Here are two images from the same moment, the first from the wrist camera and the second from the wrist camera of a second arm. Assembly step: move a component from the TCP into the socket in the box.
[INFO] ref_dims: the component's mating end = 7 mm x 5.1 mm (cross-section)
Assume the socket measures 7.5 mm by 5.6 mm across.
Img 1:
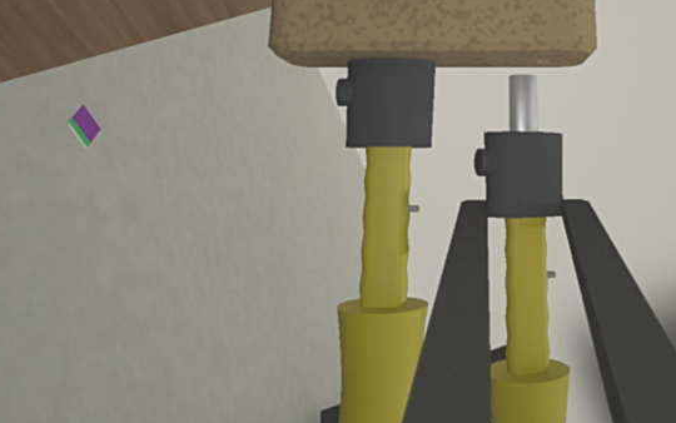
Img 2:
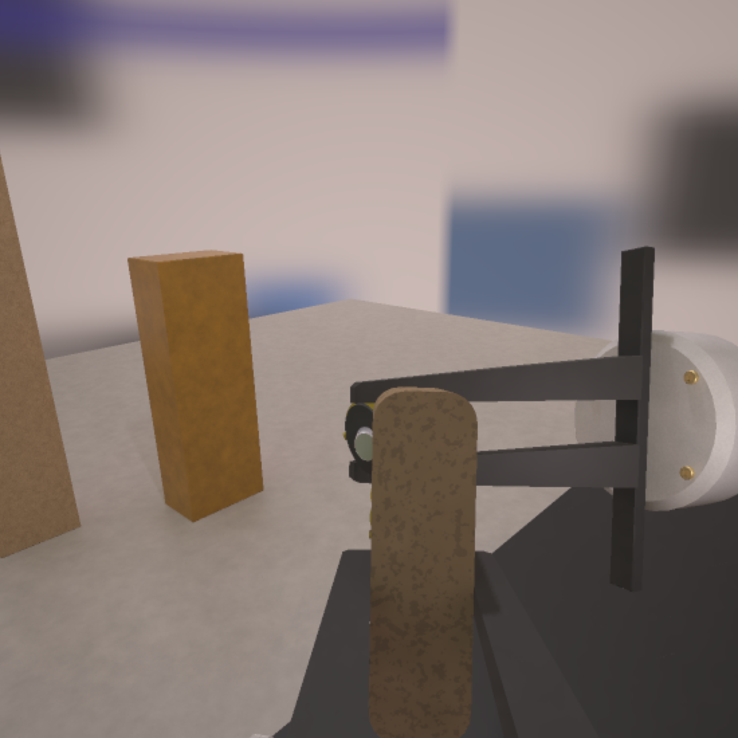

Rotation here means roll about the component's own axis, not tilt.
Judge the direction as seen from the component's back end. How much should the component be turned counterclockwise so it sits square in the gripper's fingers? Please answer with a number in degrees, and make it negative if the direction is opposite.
+19

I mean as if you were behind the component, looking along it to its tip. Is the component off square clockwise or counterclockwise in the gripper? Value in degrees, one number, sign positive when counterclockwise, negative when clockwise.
-19

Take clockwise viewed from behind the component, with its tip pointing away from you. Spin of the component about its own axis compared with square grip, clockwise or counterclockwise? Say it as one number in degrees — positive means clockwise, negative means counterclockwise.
+19

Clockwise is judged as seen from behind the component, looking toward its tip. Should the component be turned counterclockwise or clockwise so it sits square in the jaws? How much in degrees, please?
Counterclockwise, 19°
